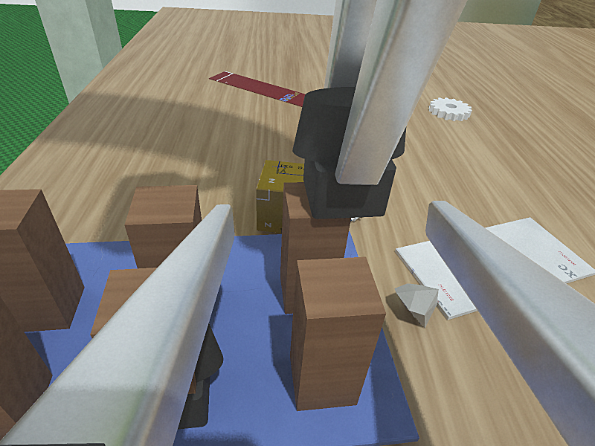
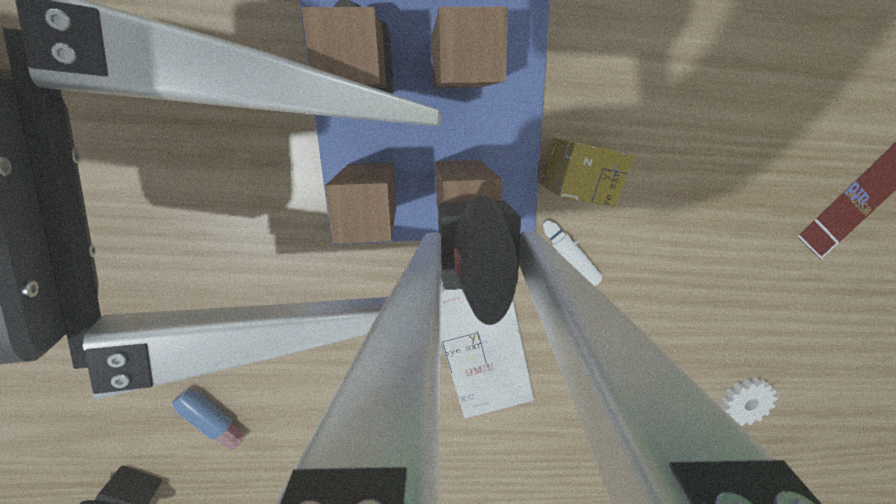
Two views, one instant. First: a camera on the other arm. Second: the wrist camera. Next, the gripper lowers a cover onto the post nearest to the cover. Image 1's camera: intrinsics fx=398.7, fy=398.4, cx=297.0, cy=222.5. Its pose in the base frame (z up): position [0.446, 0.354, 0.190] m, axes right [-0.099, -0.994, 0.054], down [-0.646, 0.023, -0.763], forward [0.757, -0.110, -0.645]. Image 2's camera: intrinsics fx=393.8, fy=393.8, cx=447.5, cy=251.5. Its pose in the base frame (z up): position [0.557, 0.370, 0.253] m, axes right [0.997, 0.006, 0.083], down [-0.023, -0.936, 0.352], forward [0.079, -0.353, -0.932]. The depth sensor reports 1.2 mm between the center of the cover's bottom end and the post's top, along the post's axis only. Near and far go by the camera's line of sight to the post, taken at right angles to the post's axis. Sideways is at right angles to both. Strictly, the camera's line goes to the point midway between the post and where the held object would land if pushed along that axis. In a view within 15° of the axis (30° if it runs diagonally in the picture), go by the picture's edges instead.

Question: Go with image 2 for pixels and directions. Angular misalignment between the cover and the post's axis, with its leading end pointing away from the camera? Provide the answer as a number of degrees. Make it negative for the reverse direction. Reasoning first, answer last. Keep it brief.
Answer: Leading end at (472, 235)
30 mm back along its center line: (484, 260)
If it were straight, that would be at (484, 260)
The difference has a component of 0.2 px nearer to the camera
At about 2.46 px/mm, that's 0.2 / 2.46 = 0.1 mm
Its tail end leans asin(0.1 / 30) = 0° that way
Final answer: 0
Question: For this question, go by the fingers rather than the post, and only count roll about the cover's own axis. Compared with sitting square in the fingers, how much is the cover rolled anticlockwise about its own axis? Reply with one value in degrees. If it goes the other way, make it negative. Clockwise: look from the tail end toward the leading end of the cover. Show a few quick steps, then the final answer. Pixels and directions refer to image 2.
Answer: Across its leading end, its midline runs from (438, 236) to (506, 233)
Square in the fingers, that would run from (438, 236) to (506, 233)
So it's rolled about 0°
Final answer: 0
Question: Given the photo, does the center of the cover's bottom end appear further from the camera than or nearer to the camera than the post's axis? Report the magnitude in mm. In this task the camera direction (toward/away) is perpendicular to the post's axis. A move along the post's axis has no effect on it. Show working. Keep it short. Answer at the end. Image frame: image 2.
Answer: Image 2: leading end at (472, 235), post at (473, 209)
Image 1: leading end at (342, 195), post at (316, 198)
Let g be the gap along the axis, d the offset away from image 2's camera, and s the offset to the right in image 2
s ≈ -5.0 mm
In image 2 it looks 9.8 mm out along the axis: 0.29 g + 0.96 d + 0.05 s = 9.8
In image 1 it looks 2.4 mm out along the axis: 0.8 g + 0.37 d + 0.47 s = 2.4
Solving: g = 1.3 mm, d = 10.1 mm
Final answer: Further, 10.1 mm
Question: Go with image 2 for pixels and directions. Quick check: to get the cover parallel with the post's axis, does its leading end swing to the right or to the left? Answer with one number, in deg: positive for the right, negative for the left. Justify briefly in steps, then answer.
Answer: Leading end at (472, 235)
30 mm back along its center line: (484, 260)
If it were straight, that would be at (484, 260)
The difference has a component of 0.0 px to the right
At about 2.7 px/mm, that's 0.0 / 2.7 = 0.0 mm
Its tail end leans asin(0.0 / 30) = 0° that way
Final answer: 0
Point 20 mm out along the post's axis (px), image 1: (320, 158)
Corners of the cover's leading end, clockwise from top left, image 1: (302, 177), (367, 175), (386, 216), (312, 219)
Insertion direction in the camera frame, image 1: [-0.05, 0.76, 0.64]
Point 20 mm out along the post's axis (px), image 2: (480, 222)
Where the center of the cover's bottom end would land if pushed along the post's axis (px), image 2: (472, 234)
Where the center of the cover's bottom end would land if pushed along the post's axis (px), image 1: (341, 198)
